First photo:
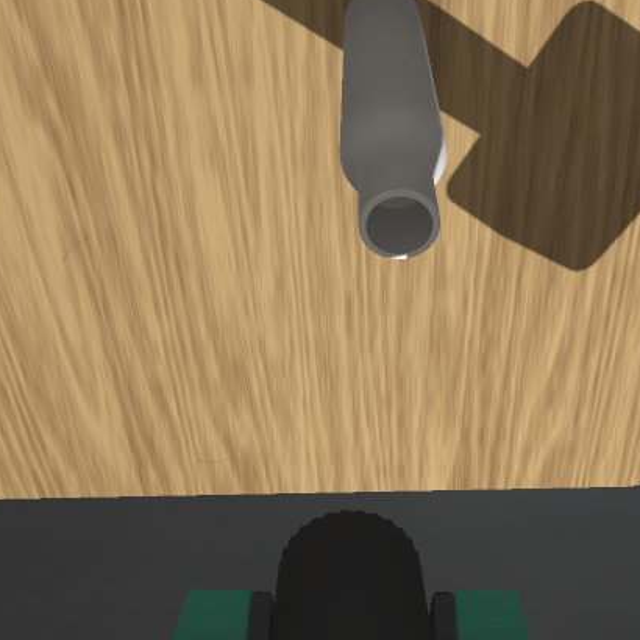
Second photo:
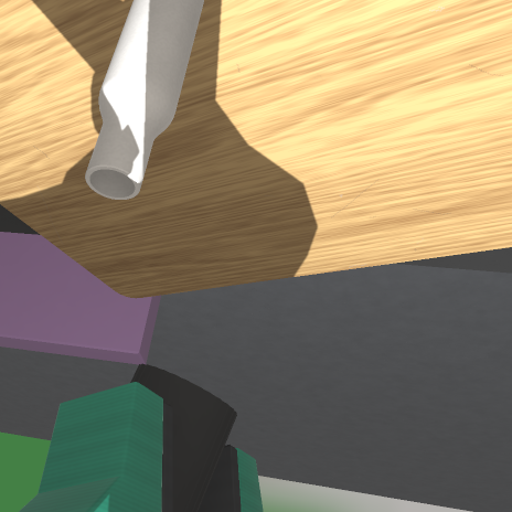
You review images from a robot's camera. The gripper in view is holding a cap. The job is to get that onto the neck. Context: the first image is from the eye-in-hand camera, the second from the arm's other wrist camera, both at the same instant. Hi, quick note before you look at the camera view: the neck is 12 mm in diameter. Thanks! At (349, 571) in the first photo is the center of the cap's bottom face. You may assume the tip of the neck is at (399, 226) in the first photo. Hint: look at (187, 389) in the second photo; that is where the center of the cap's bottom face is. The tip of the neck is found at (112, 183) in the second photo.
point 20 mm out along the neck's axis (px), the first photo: (406, 308)
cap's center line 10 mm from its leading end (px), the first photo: (351, 630)
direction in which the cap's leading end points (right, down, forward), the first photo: [-0.03, -0.29, 0.96]
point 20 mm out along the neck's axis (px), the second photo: (86, 266)
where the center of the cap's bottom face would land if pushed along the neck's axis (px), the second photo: (224, 181)
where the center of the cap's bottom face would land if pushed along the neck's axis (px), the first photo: (351, 348)
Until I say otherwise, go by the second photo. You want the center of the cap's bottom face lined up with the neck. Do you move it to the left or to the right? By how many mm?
left, 22.1 mm
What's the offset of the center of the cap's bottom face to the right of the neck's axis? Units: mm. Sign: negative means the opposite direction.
22.1
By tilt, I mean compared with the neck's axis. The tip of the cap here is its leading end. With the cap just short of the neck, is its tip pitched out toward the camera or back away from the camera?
Out toward the camera
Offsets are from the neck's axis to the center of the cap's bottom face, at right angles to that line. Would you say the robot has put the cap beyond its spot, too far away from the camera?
No
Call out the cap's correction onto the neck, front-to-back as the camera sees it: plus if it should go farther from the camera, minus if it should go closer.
+10.2 mm
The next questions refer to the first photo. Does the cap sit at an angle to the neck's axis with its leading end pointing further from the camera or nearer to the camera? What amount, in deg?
further, 17 deg
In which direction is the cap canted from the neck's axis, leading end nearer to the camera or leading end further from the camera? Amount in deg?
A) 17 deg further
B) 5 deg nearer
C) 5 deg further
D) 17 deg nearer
A
